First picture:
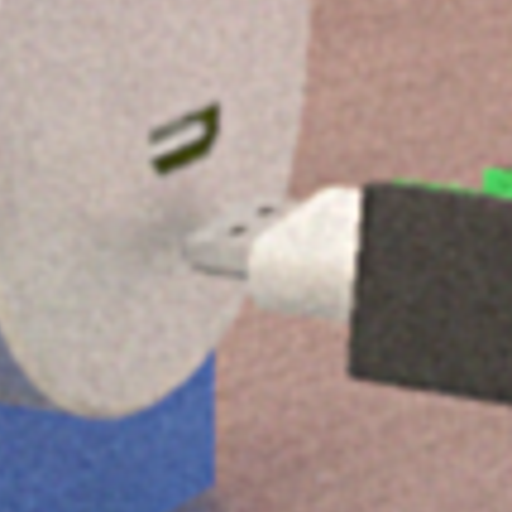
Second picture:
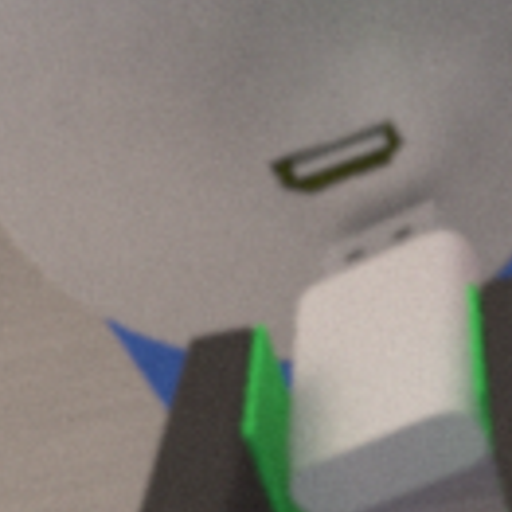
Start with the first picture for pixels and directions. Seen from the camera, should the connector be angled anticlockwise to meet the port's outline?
No

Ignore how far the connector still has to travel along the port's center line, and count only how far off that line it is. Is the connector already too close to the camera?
No

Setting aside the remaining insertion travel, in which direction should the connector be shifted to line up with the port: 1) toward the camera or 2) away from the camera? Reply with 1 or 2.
1

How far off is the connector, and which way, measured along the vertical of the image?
9.3 mm toward the bottom

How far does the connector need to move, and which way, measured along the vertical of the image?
9.3 mm toward the top

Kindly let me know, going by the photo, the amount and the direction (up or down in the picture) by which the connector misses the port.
Down, 9.3 mm
